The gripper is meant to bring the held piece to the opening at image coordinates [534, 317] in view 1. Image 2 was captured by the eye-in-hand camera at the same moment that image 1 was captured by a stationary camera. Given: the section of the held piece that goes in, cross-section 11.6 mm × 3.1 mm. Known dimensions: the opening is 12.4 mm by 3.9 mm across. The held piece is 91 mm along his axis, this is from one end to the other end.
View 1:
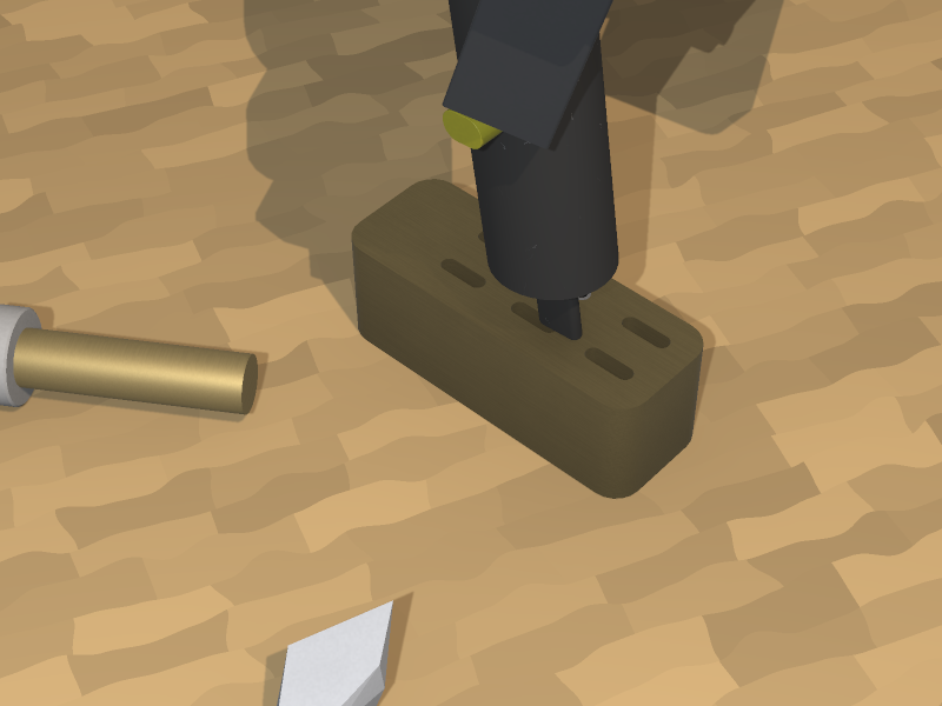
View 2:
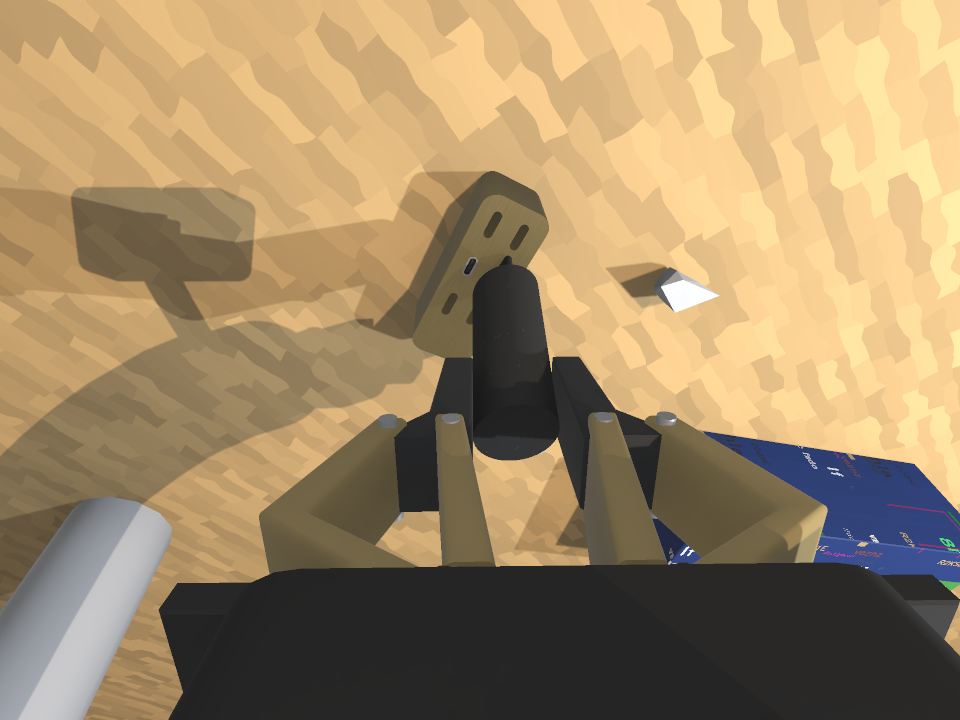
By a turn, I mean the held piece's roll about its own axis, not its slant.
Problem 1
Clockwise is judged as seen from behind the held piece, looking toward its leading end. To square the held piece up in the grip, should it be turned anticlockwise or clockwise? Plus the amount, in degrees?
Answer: anticlockwise, 29°
